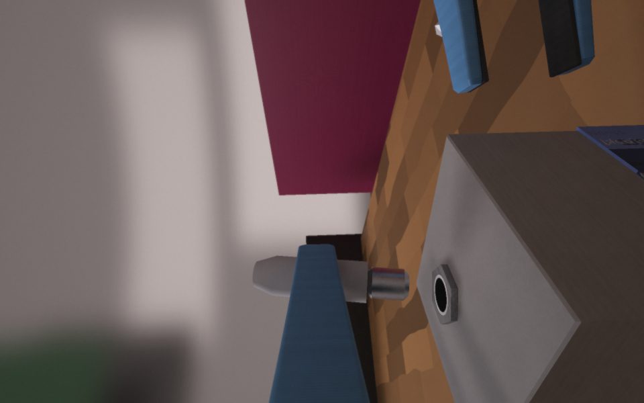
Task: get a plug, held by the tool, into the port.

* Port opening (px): (440, 294)
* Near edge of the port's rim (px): (446, 294)
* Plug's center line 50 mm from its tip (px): (266, 274)
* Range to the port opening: 13.8 cm
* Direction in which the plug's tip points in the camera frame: [0.99, 0.05, -0.12]
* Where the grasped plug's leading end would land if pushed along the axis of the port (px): (439, 283)

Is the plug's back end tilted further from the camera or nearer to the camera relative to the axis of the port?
Further

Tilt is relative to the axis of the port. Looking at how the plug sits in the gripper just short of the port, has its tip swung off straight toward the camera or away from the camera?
Its tip has swung 7° toward the camera.

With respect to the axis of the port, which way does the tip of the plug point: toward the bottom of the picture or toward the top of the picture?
Down

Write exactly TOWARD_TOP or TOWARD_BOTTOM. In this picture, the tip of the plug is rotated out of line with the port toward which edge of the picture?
TOWARD_BOTTOM

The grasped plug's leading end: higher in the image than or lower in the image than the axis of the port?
Higher
